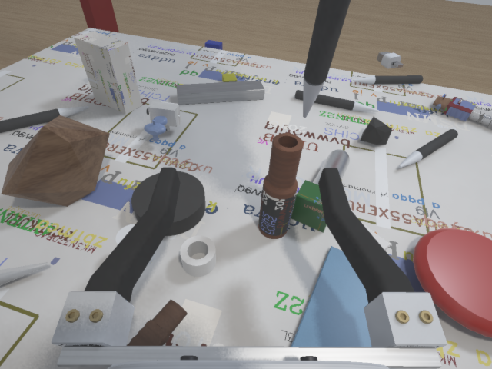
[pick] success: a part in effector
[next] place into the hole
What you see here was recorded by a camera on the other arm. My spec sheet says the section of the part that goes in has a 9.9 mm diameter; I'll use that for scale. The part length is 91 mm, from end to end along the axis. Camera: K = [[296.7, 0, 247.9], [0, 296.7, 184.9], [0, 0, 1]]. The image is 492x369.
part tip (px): (304, 116)
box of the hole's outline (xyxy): [278, 135, 297, 147]
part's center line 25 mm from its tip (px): (314, 79)
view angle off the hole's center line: 54°
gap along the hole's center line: 11.7 mm
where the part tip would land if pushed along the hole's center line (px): (300, 134)
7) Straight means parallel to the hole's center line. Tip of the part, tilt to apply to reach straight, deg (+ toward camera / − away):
19°
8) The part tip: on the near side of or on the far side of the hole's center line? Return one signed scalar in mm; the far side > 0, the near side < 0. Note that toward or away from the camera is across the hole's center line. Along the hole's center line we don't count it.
8.2
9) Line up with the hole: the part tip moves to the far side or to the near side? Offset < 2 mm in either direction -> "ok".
near side
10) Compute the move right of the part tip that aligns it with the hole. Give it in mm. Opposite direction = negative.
-6.0
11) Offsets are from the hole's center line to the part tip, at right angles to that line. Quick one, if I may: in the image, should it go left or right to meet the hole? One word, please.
left
